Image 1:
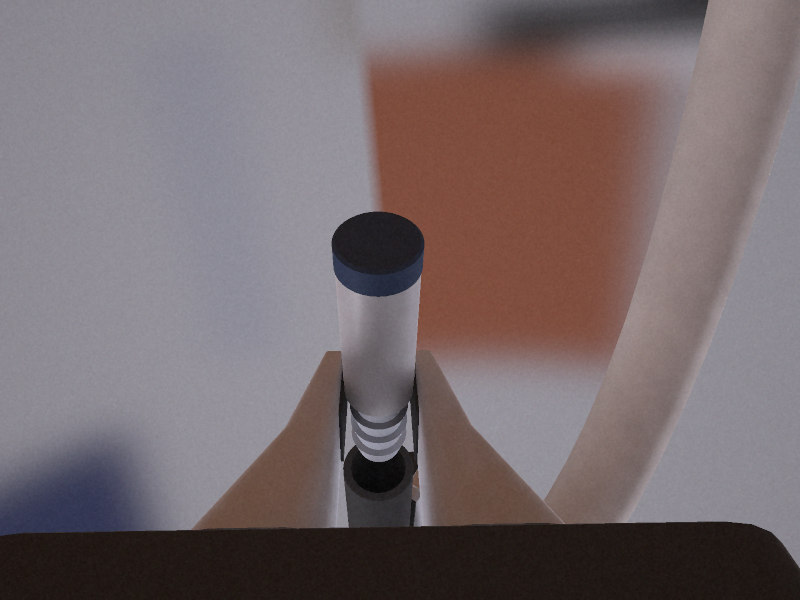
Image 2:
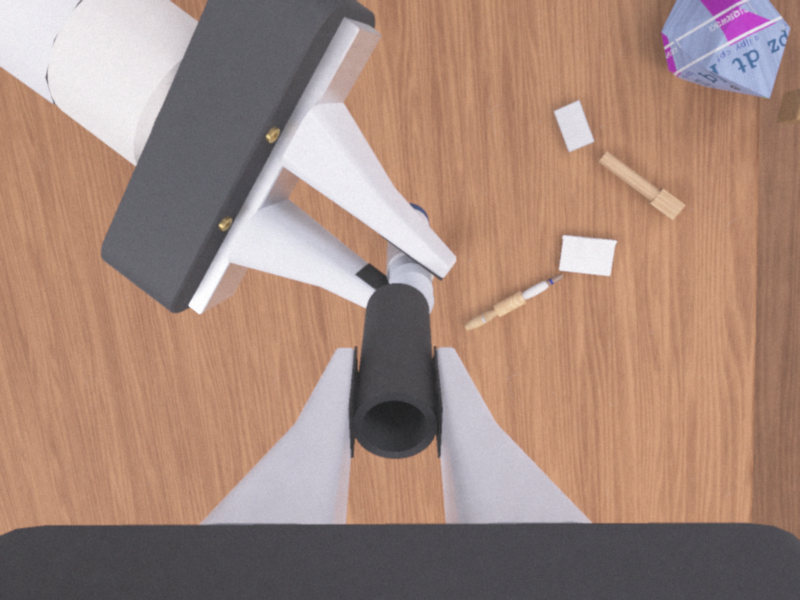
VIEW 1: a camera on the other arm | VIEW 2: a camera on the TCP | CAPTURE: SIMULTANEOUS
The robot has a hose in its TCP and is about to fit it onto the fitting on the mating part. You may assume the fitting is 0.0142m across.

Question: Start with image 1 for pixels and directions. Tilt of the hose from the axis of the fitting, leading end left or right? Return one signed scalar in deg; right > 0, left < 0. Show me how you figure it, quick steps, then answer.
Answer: Leading end at [378, 467]
30 mm back along its center line: [379, 515]
If it were straight, that would be at [378, 513]
The difference has a component of 0.2 px right
At about 3.3 px/mm, that's 0.2 / 3.3 = 0.1 mm
Its back end leans asin(0.1 / 30) = 0° that way
So: 0
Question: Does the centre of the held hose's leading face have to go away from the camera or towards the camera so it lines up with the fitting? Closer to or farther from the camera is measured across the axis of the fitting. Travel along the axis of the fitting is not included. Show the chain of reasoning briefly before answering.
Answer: Image 1: leading end at [378, 467], fitting at [379, 443]
Image 2: leading end at [397, 310], fitting at [411, 311]
Let g be the gap along the axis, d the offset away from image 1's camera, and s the offset to the right in image 1
s ≈ -0.2 mm
In image 1 it looks 6.3 mm out along the axis: 0.49 g - 0.87 d = 6.3
In image 2 it looks -0.3 mm out along the axis: 0.5 g + 0.5 d - 0.71 s = -0.3
Solving: g = 4.1 mm, d = -5.0 mm
So: away
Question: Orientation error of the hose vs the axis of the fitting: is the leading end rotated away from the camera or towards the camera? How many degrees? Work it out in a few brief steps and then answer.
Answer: Leading end at [378, 467]
30 mm back along its center line: [379, 515]
If it were straight, that would be at [378, 513]
The difference has a component of 1.4 px towards the camera
At about 3.21 px/mm, that's 1.4 / 3.21 = 0.4 mm
Its back end leans asin(0.4 / 30) = 1° that way, so its leading end points away from the camera
So: away, 1°
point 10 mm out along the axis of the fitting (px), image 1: [379, 461]
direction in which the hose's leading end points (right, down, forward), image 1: [0.02, -0.68, -0.73]
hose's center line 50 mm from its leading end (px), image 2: [394, 419]
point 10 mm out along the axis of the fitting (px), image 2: [412, 328]
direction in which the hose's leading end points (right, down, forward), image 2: [0.01, -0.48, 0.88]
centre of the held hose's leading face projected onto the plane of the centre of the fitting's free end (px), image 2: [397, 304]
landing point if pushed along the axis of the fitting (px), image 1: [378, 459]
